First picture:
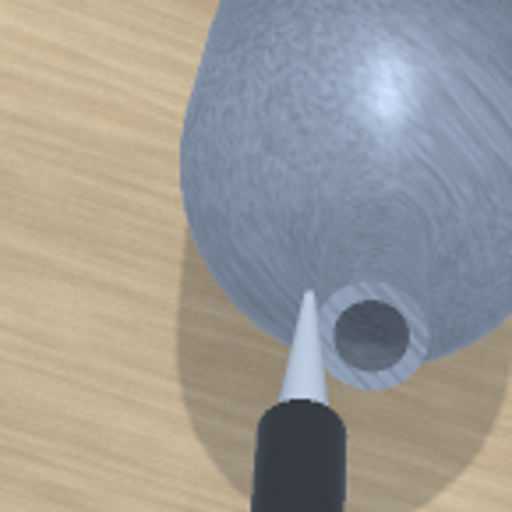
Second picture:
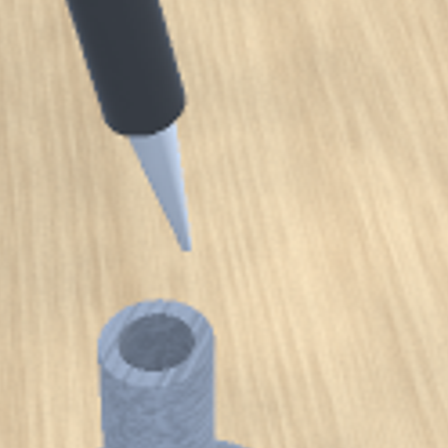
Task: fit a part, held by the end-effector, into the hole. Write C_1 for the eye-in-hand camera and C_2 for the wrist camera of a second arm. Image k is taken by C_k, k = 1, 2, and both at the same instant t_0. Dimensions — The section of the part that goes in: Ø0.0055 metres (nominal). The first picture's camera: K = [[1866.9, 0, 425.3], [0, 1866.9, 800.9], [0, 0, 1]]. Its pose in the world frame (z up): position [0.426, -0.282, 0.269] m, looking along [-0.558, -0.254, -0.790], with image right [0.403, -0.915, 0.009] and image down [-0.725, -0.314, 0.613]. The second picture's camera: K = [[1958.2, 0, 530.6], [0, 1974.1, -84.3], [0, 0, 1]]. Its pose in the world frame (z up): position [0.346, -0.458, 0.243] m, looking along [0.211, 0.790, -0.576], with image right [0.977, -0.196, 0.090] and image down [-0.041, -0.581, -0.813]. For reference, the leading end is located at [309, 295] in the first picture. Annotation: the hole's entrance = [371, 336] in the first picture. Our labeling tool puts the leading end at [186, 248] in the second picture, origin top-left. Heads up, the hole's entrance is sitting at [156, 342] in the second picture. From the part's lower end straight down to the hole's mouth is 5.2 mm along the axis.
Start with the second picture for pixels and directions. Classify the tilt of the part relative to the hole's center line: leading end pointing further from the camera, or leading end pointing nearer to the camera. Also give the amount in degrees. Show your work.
If it were straight, the part would be seen about 45° from end-on
It's seen about 41° from end-on
Its rear end leans 45 - 41 = 4° nearer to the camera, so its leading end points further from the camera
Final answer: Further, 4°

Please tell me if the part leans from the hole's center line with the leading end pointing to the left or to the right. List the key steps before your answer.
Leading end at [186, 248]
30 mm back along its center line: [129, 54]
If it were straight, that would be at [183, 31]
The difference has a component of 54.7 px to the left
At about 10.27 px/mm, that's 54.7 / 10.27 = 5.3 mm
Its rear end leans asin(5.3 / 30) = 10° that way, so its leading end points to the right
Final answer: Right

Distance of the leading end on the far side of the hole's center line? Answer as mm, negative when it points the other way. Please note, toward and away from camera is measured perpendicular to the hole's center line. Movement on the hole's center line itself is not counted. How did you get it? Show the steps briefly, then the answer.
The second picture: leading end at [186, 248], hole at [156, 342]
The first picture: leading end at [309, 295], hole at [371, 336]
Let g be the gap along the axis, d the offset away from the second picture's camera, and s the offset to the right in the second picture
s ≈ 3.5 mm
In the second picture it looks 9.7 mm out along the axis: 0.67 g + 0.74 d - 0.01 s = 9.7
In the first picture it looks -6.4 mm across the axis (right is positive): -0.92 d + 0.39 s = -6.4
Solving: g = 5.2 mm, d = 8.4 mm
Final answer: 8.4
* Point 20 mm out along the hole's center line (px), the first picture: [368, 422]
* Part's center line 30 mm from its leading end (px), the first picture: [299, 486]
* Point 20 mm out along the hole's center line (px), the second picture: [152, 204]
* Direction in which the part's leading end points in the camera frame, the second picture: [0.07, 0.74, 0.67]
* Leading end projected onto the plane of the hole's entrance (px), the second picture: [187, 282]
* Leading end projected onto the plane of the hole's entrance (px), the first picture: [311, 275]
